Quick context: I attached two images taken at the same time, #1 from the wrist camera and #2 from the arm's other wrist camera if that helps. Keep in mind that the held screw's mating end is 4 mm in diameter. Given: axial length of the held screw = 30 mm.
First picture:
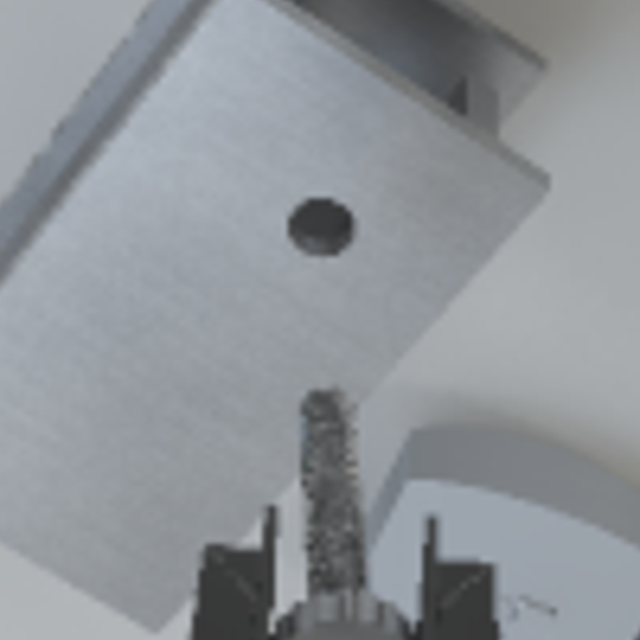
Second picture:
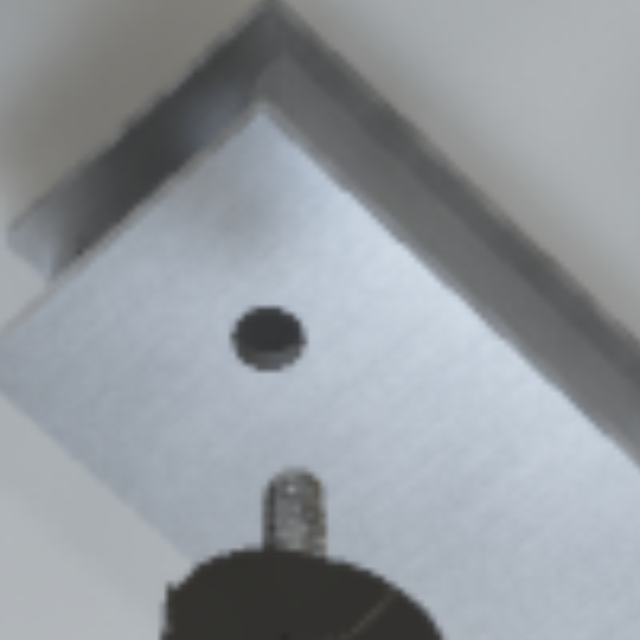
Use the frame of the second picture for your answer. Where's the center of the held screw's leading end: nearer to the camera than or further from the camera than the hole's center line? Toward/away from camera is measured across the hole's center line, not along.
nearer

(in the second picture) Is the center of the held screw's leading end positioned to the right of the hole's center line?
yes

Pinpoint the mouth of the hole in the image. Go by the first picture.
(321, 227)

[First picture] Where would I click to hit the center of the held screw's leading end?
(326, 408)

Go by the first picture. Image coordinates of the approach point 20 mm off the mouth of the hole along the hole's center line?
(307, 371)

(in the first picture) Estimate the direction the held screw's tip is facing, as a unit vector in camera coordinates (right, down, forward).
[0.01, -0.57, 0.82]

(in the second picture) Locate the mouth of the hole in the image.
(268, 339)

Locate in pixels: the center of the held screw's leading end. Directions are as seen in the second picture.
(295, 495)

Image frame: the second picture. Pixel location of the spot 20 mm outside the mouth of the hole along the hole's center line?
(258, 495)

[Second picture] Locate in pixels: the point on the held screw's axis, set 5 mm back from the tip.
(294, 534)

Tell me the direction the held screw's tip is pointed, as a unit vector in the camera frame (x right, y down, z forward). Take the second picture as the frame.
[0.03, -0.30, 0.95]

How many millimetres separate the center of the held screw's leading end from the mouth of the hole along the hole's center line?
21 mm

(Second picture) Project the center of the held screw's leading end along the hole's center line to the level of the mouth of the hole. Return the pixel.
(302, 327)

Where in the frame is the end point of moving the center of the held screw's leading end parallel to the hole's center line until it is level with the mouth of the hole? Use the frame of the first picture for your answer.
(339, 252)
